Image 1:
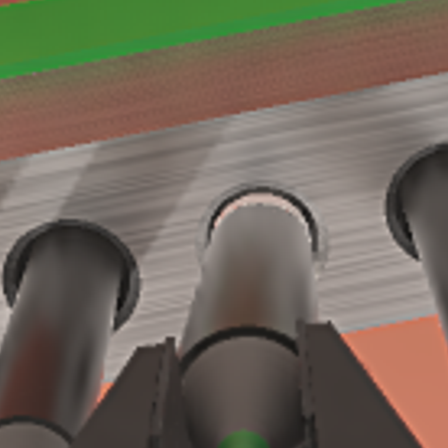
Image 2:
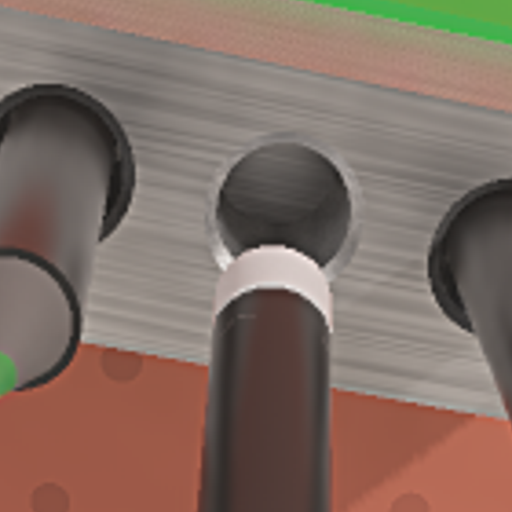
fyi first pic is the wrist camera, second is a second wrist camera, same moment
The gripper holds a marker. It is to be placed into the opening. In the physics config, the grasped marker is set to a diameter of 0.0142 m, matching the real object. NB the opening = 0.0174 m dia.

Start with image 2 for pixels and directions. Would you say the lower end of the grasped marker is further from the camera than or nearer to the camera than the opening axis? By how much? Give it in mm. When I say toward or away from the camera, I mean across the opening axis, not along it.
5.3 mm further
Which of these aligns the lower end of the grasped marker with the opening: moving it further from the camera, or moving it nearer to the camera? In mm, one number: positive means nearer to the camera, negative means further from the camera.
5.3
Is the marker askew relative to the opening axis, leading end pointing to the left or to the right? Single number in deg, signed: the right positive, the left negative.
4.2
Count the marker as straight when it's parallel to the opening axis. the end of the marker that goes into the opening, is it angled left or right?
right
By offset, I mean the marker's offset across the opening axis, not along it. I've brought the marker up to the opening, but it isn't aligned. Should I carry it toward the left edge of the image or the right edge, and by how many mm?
The right edge, 2.6 mm
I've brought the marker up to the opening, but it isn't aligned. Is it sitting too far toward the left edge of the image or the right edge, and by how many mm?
The left edge, 2.6 mm
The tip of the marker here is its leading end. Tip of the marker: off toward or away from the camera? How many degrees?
Toward, 10.8°
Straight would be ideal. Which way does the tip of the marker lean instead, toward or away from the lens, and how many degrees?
Toward the lens, 10.8°
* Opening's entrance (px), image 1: (262, 244)
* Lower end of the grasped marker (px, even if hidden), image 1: (261, 242)
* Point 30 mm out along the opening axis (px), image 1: (267, 323)
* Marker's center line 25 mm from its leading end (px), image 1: (258, 274)
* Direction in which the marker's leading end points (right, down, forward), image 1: [-0.12, -0.20, 0.97]
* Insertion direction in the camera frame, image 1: [-0.14, -0.39, 0.91]
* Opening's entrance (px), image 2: (284, 216)
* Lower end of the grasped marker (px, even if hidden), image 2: (272, 296)
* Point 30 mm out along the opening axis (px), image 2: (294, 290)
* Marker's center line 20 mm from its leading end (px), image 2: (269, 385)
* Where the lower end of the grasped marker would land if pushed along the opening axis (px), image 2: (269, 261)
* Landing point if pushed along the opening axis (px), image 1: (259, 207)
